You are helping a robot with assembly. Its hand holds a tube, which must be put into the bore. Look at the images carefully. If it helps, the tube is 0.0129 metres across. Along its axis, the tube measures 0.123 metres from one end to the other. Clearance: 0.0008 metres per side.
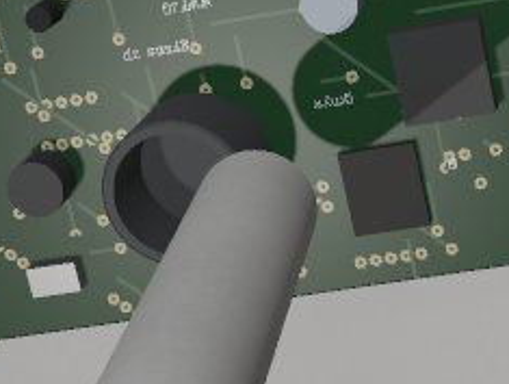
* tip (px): (257, 208)
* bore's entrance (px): (175, 195)
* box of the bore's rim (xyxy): [113, 134, 238, 256]
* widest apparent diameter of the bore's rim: 129 px
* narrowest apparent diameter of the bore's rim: 117 px
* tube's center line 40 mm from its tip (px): (200, 344)
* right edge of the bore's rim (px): (238, 197)
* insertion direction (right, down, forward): [0.08, -0.35, 0.93]
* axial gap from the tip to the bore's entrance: 11.4 mm
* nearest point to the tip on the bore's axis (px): (150, 226)
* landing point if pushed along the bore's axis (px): (278, 178)
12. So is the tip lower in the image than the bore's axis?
no
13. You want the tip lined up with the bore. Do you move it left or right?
left
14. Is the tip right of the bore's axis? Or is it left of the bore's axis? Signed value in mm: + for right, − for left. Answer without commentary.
+11.9
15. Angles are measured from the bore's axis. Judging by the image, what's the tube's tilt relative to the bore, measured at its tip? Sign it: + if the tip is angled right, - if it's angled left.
-5°
